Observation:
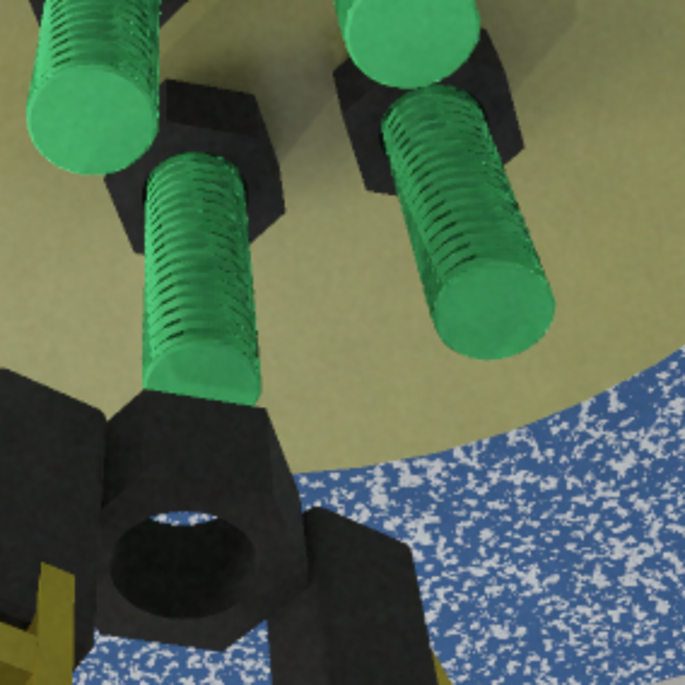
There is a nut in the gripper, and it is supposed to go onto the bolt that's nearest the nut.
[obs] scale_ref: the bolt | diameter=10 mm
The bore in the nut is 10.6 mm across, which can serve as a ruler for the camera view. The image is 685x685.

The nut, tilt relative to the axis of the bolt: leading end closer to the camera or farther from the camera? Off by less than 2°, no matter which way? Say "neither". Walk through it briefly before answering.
If it were straight, the nut would be seen about 46° from end-on
It's seen about 46° from end-on
Its rear end leans 46 - 46 = 0°
Answer: neither

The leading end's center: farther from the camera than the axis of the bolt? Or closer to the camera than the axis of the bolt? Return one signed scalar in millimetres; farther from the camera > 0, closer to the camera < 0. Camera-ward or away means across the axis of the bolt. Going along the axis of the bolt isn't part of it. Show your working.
Leading end at x=182, y=474, bolt at x=201, y=389
Gap along the axis ≈ 7.6 mm
Pushed straight on, it lands at x=181, y=402
Its miss has a component of 12.4 px farther from the camera
Scale that way ≈ 9.43 px/mm
Offset = 12.4 / 9.43 = 1.3 mm
Answer: +1.3

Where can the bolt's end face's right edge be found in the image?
x=260, y=388

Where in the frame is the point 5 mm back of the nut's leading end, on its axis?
x=183, y=526

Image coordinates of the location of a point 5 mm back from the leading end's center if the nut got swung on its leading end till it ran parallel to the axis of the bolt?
x=183, y=526

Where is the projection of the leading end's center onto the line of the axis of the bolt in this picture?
x=204, y=460

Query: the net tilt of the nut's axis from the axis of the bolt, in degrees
0
